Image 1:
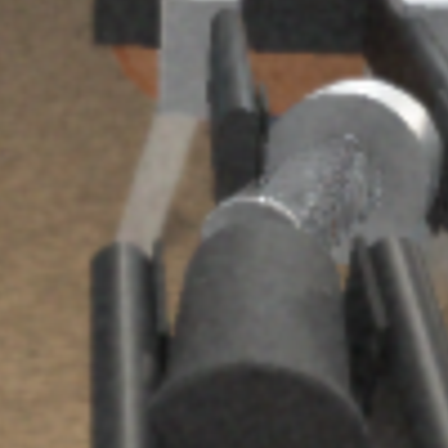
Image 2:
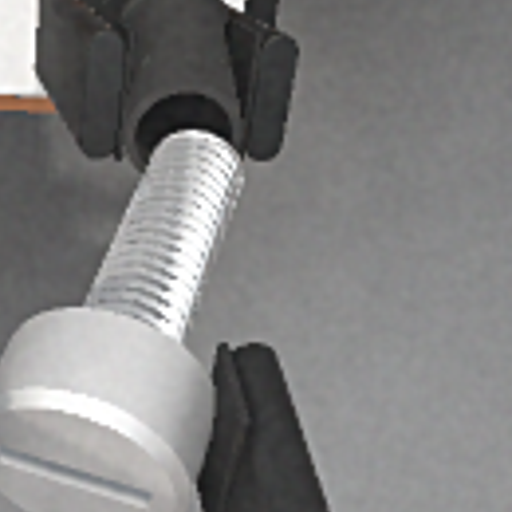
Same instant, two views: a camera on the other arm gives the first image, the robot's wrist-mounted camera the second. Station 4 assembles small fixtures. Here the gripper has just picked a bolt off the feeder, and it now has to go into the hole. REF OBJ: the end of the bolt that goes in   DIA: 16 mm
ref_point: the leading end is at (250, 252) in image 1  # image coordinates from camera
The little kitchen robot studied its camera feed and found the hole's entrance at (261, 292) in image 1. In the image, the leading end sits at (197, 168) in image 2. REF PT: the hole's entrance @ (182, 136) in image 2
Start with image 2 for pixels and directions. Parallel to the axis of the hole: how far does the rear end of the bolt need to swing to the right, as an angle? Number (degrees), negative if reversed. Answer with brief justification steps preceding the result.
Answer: Leading end at (197, 168)
50 mm back along its center line: (108, 388)
If it were straight, that would be at (222, 376)
The difference has a component of 115.9 px to the left
At about 7.49 px/mm, that's 115.9 / 7.49 = 15.5 mm
Its rear end leans asin(15.5 / 50) = 18° that way, so its leading end points to the right
Answer: 18

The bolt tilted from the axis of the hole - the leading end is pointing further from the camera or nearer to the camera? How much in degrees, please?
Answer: Nearer, 3°
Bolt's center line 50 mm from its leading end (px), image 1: (340, 179)
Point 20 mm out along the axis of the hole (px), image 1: (264, 231)
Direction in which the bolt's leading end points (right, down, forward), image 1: [-0.40, 0.31, -0.86]
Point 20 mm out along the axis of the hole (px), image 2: (189, 202)
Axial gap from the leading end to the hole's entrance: 10.8 mm
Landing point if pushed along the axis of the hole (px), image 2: (193, 134)
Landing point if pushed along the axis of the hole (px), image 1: (247, 287)

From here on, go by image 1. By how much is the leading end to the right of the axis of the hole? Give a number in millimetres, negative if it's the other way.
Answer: -1.7

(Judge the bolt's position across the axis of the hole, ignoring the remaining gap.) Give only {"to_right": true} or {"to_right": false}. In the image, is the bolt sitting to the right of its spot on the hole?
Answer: {"to_right": false}

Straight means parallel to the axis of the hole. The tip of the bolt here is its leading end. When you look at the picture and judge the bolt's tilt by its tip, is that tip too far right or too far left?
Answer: The tip is too far left.

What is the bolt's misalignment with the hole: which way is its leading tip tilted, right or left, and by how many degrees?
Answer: Left, 17 degrees
